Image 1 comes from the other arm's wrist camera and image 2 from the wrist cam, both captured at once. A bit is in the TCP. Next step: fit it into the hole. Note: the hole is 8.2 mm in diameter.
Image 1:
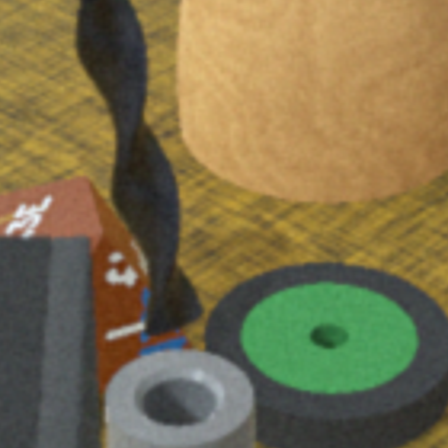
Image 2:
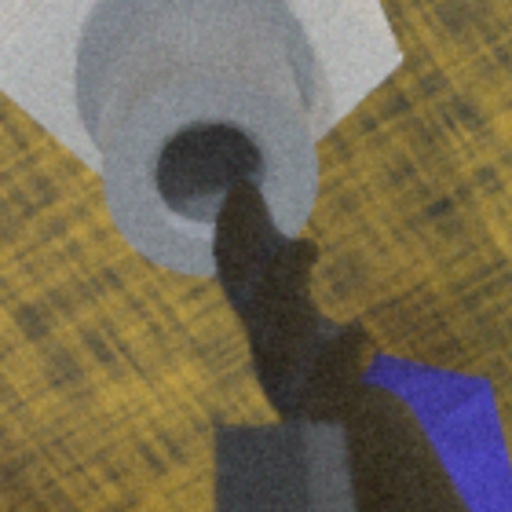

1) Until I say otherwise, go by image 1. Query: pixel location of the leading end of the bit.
(173, 321)
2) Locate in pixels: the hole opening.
(179, 396)
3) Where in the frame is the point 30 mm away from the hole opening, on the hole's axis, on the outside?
(173, 162)
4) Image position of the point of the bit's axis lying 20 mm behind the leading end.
(138, 166)
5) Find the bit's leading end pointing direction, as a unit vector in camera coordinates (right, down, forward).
[0.19, 0.90, 0.40]
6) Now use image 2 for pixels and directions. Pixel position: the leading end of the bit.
(250, 226)
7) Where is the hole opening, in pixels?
(211, 178)
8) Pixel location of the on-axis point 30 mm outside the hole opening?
(243, 374)
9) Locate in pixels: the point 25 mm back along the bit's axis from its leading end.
(305, 340)
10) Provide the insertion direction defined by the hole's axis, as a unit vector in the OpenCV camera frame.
[-0.03, -0.35, 0.94]
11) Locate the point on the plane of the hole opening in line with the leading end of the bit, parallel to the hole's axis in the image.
(241, 179)
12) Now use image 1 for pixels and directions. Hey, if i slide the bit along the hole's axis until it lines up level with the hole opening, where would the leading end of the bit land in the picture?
(175, 383)
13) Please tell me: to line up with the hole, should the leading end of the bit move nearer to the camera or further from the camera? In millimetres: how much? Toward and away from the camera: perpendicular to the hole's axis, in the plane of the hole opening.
2 mm nearer
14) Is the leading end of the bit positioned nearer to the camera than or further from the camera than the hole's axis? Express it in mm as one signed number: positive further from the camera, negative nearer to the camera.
+2
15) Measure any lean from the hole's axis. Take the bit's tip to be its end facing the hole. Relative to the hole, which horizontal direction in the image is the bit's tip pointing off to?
Right
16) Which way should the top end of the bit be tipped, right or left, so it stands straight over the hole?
It should be tipped right.
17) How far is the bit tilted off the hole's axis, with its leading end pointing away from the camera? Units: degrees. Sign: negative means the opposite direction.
-1
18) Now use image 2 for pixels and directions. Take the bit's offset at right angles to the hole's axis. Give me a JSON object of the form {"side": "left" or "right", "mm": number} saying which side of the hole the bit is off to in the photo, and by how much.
{"side": "right", "mm": 2}
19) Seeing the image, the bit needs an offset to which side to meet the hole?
The left
